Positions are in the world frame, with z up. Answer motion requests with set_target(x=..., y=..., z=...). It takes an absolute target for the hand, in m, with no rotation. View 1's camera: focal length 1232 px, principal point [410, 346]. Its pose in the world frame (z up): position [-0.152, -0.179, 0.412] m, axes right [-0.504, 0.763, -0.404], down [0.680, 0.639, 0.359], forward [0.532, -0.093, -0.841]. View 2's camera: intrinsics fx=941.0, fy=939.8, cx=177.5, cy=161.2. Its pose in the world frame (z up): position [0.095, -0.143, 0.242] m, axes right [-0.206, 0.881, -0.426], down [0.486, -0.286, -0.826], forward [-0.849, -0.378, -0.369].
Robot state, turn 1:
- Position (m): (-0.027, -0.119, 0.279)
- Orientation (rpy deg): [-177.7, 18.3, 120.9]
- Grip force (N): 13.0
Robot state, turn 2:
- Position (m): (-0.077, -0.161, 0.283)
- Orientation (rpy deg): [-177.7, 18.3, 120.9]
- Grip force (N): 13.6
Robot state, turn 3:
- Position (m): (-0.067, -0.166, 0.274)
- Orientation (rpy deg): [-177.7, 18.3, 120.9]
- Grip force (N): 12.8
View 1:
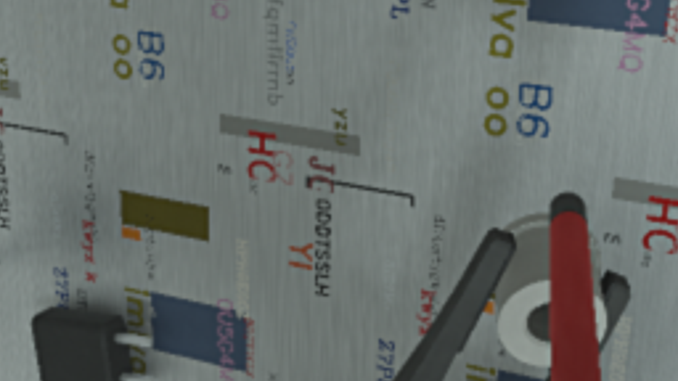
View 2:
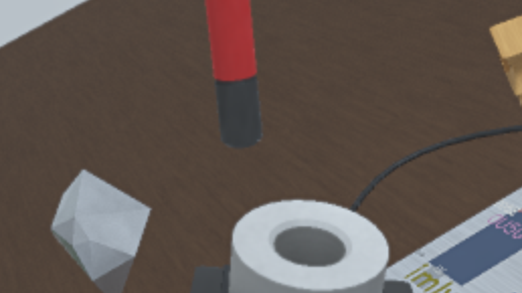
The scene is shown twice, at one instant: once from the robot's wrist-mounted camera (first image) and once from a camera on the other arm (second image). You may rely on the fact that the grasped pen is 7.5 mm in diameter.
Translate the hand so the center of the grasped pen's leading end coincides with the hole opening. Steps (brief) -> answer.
Now at (-0.067, -0.166, 0.274)
Move by (0.027, 0.013, -0.008)
x: -0.067 + 0.027 = -0.040
y: -0.166 + 0.013 = -0.153
z: 0.274 - 0.008 = 0.266
So: set_target(x=-0.040, y=-0.153, z=0.266)
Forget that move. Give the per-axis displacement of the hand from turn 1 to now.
(-0.040, -0.047, -0.005)
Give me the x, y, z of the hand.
(-0.067, -0.166, 0.274)
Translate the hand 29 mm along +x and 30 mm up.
set_target(x=-0.038, y=-0.166, z=0.304)
